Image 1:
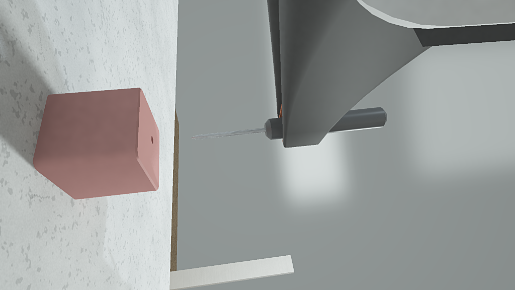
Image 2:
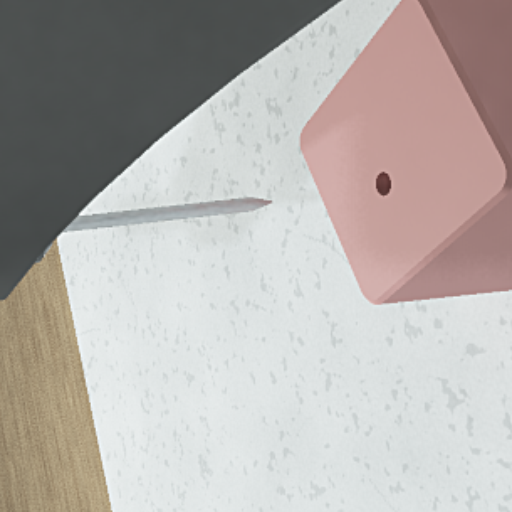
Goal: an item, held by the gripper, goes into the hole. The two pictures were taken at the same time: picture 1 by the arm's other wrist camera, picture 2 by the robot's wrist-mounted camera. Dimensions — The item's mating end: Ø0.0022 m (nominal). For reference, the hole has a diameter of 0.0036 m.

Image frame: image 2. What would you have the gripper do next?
Move the item 1.1 mm up in the image and 1.5 mm closer to the camera. Then push it straight in.
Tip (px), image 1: (190, 138)
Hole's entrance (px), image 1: (152, 139)
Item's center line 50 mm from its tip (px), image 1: (294, 126)
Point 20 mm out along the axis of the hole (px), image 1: (196, 135)
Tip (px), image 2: (272, 201)
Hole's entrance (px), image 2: (383, 183)
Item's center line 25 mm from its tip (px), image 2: (114, 219)
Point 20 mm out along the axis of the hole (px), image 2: (258, 195)
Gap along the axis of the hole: 17.1 mm
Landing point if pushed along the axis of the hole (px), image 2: (377, 191)
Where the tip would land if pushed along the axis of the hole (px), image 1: (153, 141)
